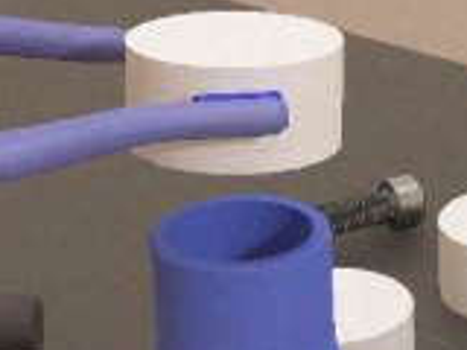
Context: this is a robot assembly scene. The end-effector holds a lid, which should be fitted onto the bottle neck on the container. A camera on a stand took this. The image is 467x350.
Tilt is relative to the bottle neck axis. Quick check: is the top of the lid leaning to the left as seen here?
No.
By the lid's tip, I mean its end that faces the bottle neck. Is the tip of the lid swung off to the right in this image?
No.
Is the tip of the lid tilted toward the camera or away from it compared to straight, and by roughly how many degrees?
Toward the camera, 5°
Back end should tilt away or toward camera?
toward
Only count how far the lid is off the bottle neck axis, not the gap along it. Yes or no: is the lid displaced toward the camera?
Yes
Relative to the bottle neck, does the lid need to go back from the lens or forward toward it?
Back from the lens, 3.9 mm.
